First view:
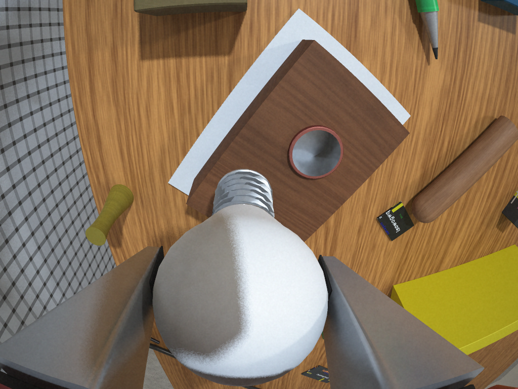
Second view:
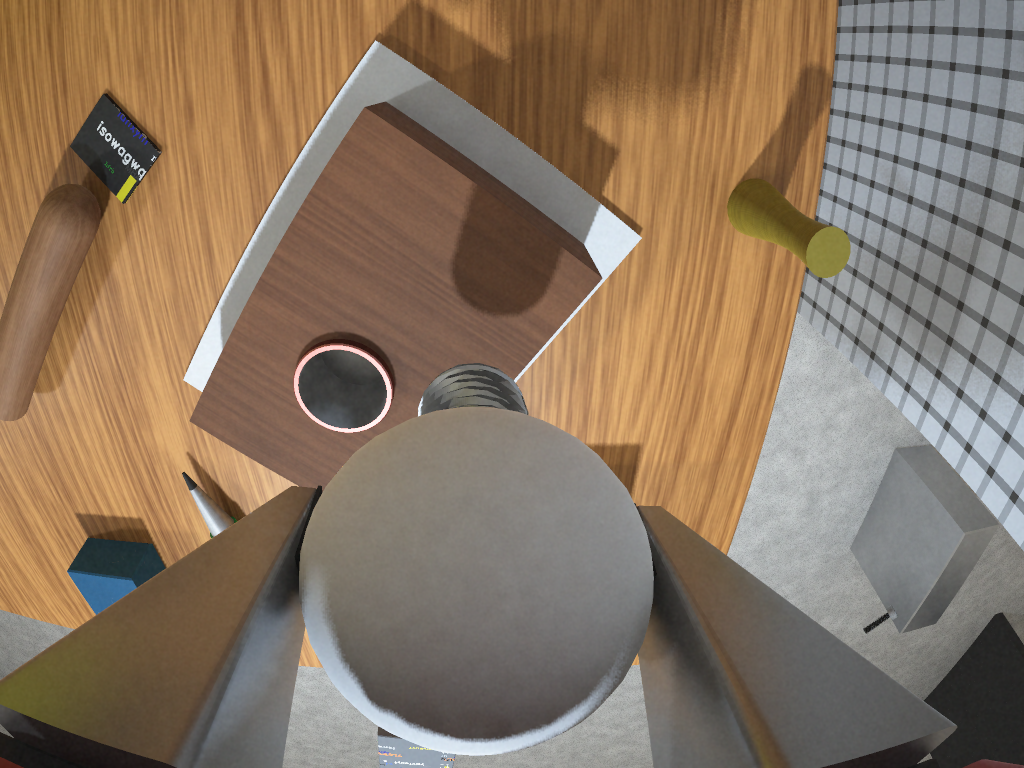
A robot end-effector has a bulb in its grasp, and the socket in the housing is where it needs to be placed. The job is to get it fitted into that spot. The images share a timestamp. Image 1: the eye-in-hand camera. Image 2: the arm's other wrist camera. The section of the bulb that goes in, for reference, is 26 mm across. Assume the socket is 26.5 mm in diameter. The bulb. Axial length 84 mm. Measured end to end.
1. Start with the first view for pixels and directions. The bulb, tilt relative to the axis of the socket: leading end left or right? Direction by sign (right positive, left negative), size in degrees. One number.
+3
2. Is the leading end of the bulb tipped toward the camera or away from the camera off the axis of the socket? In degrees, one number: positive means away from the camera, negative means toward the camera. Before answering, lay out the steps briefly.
If it were straight, the bulb would be seen about 30° from end-on
It's seen about 35° from end-on
Its rear end leans 35 - 30 = 5° away from the camera, so its leading end points toward the camera
=> -5
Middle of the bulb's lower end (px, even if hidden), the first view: (244, 191)
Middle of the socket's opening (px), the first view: (316, 153)
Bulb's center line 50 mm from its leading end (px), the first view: (240, 280)
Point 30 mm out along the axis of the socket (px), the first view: (331, 180)
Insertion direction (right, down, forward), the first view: [-0.04, -0.49, 0.87]
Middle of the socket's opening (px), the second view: (341, 390)
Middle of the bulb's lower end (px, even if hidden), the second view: (473, 410)
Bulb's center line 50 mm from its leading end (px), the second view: (475, 548)
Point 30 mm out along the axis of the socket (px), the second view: (317, 453)
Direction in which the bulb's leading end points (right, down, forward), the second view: [-0.06, -0.40, 0.92]
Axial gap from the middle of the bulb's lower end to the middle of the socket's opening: 24.3 mm
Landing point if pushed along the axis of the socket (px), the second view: (474, 362)
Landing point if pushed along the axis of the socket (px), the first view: (244, 168)
